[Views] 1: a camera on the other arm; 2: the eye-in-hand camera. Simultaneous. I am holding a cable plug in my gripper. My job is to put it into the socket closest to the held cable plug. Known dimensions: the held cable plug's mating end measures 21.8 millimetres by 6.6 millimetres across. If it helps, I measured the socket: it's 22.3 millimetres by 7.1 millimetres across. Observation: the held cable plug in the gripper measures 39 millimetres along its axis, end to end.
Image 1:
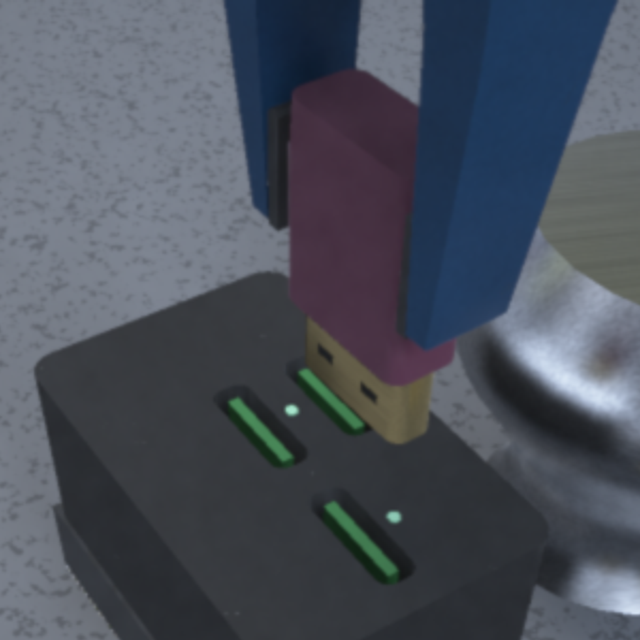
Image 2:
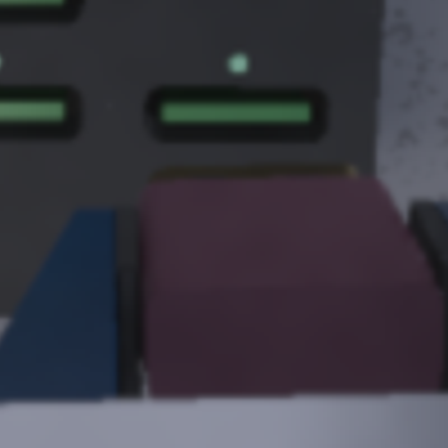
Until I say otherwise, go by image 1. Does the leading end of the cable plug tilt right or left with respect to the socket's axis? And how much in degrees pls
0°

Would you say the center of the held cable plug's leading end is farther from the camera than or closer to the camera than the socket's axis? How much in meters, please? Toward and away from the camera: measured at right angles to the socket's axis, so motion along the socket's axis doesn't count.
Closer, 0.0003 m

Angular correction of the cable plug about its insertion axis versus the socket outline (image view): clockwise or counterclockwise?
clockwise

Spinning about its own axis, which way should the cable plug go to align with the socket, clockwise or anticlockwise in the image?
It should go clockwise.

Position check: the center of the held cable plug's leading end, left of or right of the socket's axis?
Left

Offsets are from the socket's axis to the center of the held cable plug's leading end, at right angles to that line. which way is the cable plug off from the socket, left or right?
left
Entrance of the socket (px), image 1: x=360, y=534
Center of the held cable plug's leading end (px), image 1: x=364, y=394
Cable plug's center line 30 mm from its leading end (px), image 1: x=378, y=193
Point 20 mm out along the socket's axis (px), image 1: x=367, y=437
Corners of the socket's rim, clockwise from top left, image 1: x=302, y=499, x=339, y=482, x=422, y=570, x=384, y=589
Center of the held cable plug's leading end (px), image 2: x=253, y=194
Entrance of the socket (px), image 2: x=237, y=115
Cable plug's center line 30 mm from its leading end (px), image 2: x=283, y=306
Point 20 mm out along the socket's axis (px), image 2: x=250, y=163
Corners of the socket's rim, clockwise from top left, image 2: x=144, y=85, x=331, y=87, x=328, y=144, x=143, y=142
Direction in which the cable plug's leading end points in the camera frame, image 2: [-0.01, -0.27, 0.96]
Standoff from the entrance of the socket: 0.0281 m
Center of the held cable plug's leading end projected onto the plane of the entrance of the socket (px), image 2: x=234, y=121
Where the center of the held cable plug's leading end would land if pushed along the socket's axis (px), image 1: x=355, y=534
